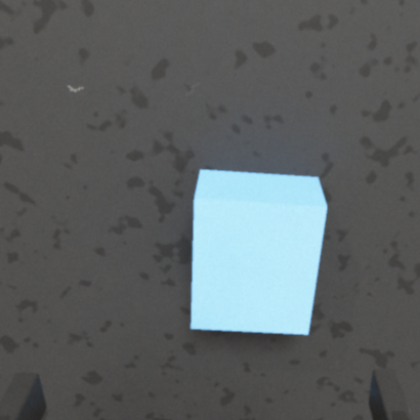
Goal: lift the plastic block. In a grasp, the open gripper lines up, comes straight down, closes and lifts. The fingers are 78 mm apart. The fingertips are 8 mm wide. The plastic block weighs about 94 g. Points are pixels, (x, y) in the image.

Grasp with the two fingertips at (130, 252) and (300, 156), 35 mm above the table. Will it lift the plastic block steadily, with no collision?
No
